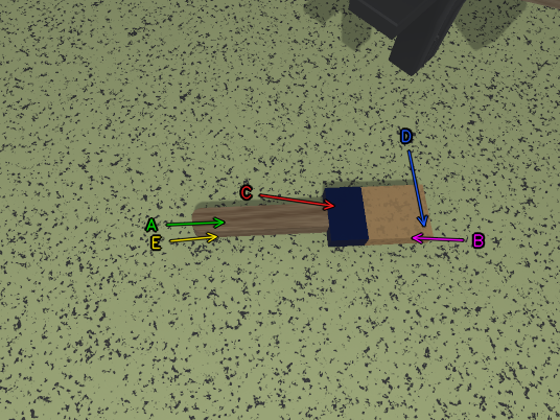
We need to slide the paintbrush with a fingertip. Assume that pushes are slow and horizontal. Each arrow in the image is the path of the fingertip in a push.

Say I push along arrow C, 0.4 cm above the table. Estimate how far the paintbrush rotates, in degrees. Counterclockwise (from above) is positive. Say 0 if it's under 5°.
0
